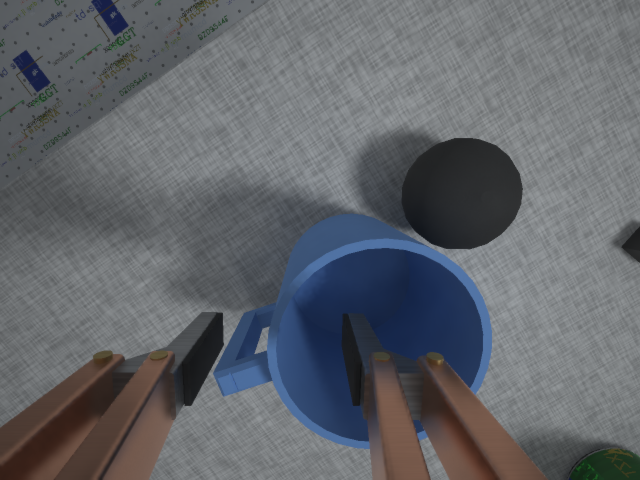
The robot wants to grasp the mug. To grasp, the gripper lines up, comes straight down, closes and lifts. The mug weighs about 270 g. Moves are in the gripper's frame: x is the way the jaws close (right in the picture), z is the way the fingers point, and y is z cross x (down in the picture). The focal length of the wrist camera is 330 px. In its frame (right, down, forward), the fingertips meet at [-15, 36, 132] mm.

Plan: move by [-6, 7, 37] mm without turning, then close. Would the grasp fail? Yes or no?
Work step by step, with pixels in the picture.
Open fingertips: [230, 310] and [323, 311]
Their height above the table: 60 mm
Way in: clear.
The fingers overlap it by 42 mm from their tips.
Width at the pads: 4 mm
Once gripped, the pads press on it about 5° from head-on.
Weight: about 270 g
Center of mass: [348, 301], 36 mm horizontally from the middle of where it's gripped
The pads can hold that.
Answer: No

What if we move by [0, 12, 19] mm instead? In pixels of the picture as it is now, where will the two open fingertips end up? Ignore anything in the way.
[234, 335] and [337, 336]

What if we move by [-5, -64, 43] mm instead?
[233, 169] and [328, 171]

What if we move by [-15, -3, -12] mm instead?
[172, 334] and [303, 335]

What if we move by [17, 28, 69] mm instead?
[282, 323] and [358, 323]

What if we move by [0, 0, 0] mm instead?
[224, 328] and [342, 329]

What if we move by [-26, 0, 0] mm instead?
[157, 328] and [277, 329]

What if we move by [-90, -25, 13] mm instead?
[10, 256] and [125, 257]
